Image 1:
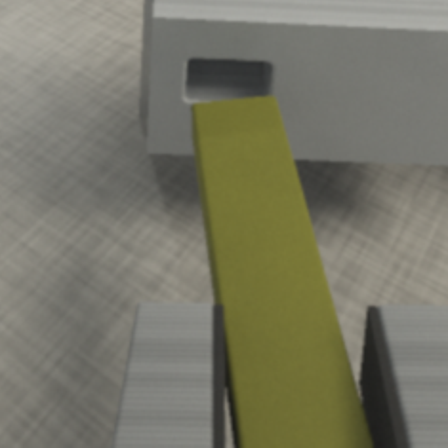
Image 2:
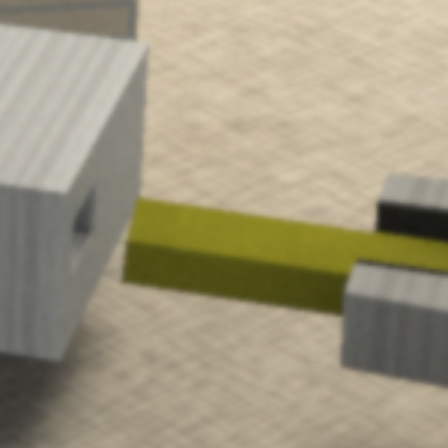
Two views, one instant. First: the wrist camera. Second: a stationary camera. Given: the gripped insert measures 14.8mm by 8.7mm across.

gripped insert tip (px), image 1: [233, 117]
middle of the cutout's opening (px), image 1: [228, 82]
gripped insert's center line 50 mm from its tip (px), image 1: [299, 440]
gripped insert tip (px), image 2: [129, 239]
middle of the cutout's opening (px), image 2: [83, 228]
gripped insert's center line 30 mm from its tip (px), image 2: [307, 266]
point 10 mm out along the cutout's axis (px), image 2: [141, 236]
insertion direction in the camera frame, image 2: [-0.96, -0.15, 0.24]
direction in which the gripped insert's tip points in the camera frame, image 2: [-0.98, -0.15, 0.13]
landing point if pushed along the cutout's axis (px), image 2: [84, 233]
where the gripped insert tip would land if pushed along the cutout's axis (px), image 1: [231, 88]

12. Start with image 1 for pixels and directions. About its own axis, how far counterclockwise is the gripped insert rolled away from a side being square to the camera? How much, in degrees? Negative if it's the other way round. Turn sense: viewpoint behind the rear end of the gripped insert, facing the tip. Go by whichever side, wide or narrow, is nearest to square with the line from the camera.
-9

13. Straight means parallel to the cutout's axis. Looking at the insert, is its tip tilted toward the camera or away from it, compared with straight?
toward

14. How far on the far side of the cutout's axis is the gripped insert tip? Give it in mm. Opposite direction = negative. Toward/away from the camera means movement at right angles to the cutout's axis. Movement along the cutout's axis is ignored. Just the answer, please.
+1.3

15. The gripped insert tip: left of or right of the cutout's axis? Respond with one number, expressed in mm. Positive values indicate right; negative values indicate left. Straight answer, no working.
+0.4

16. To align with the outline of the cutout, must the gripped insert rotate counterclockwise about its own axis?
no

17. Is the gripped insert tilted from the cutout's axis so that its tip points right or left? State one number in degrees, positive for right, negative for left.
-5

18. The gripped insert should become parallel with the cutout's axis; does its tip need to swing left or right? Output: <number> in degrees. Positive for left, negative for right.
-5

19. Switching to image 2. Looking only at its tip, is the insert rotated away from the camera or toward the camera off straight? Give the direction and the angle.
Toward the camera, 7°

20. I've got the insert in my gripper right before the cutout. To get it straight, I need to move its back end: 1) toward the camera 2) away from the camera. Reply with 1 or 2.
1
